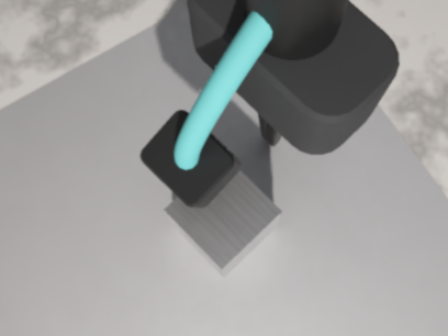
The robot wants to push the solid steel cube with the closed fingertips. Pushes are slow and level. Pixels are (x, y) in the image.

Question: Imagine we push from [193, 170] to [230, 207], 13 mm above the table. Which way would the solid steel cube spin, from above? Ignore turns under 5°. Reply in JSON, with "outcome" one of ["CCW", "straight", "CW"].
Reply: {"outcome": "CW"}
